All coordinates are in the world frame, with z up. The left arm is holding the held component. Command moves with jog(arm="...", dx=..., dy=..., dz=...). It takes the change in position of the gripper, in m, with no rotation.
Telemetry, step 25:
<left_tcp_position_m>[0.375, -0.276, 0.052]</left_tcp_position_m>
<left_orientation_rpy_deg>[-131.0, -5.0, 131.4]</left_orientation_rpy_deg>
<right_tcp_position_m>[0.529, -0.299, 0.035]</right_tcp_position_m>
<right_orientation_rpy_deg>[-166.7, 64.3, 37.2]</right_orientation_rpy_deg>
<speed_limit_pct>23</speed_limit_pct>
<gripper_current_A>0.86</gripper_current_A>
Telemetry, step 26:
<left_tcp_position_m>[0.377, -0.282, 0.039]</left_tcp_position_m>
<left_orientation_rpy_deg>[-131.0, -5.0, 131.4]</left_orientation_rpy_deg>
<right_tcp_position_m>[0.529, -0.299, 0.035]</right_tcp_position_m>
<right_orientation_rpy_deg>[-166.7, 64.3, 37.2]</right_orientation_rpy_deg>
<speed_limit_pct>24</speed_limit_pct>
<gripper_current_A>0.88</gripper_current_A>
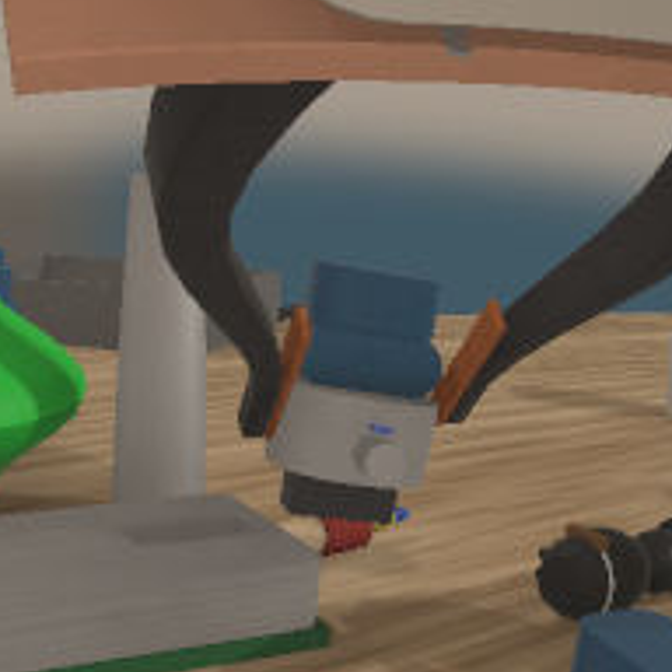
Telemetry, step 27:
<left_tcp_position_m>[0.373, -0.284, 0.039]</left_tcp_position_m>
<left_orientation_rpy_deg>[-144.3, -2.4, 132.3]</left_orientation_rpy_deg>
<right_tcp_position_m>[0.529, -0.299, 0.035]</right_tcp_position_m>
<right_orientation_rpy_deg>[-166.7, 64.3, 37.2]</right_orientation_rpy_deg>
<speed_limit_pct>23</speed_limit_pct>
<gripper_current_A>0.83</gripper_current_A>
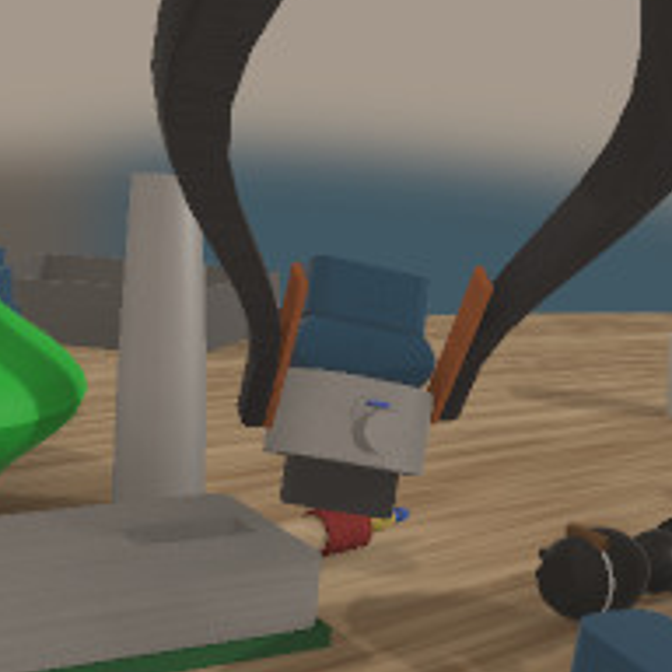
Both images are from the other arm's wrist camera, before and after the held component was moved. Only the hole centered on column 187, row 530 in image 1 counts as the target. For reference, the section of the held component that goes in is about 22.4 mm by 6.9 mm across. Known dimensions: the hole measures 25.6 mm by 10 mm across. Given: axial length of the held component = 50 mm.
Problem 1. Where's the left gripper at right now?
[0.373, -0.284, 0.039]
